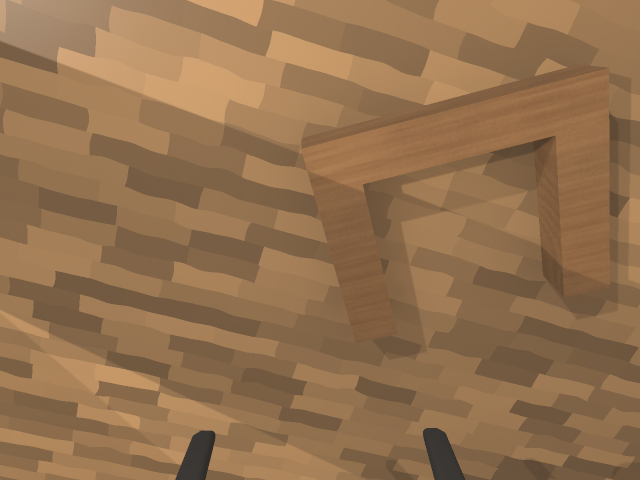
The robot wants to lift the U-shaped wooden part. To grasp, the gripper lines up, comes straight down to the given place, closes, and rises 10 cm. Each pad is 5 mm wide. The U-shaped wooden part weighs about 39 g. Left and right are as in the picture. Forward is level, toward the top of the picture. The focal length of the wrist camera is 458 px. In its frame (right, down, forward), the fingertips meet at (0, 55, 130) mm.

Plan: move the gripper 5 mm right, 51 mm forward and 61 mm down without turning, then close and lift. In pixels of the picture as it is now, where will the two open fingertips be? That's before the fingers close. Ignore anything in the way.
(250, 194) and (413, 193)

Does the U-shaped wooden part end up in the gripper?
Yes

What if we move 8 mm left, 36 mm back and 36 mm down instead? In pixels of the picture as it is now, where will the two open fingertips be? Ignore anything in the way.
(220, 430) and (373, 428)
